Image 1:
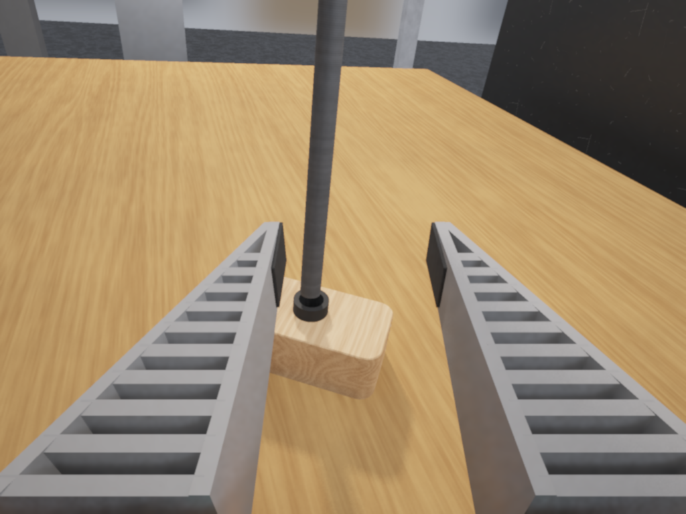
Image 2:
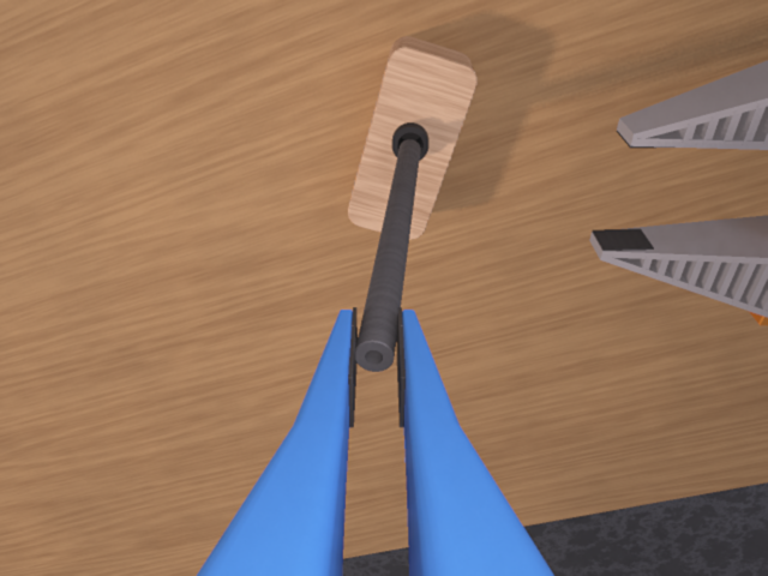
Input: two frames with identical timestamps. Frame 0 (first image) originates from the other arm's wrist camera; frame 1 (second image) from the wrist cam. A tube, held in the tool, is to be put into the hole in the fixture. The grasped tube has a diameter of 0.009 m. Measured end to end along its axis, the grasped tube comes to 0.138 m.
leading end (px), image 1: (310, 292)
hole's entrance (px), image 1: (311, 299)
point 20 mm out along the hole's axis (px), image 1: (314, 262)
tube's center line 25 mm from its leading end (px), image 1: (314, 243)
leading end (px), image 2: (409, 150)
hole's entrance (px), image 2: (410, 145)
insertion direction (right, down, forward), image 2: [0.04, -0.53, 0.85]
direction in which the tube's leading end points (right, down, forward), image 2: [0.10, -0.53, 0.84]
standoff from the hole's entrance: 4 mm
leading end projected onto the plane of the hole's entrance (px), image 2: (409, 147)
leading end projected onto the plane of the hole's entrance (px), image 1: (309, 298)

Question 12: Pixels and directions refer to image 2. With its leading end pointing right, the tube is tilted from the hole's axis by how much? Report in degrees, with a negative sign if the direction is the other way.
+3.1

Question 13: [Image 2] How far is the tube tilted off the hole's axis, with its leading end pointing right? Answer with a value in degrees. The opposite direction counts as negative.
+3.1

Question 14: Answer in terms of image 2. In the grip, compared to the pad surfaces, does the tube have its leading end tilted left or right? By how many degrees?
5.8 degrees right

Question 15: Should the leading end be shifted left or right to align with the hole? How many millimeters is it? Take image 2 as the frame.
0 mm
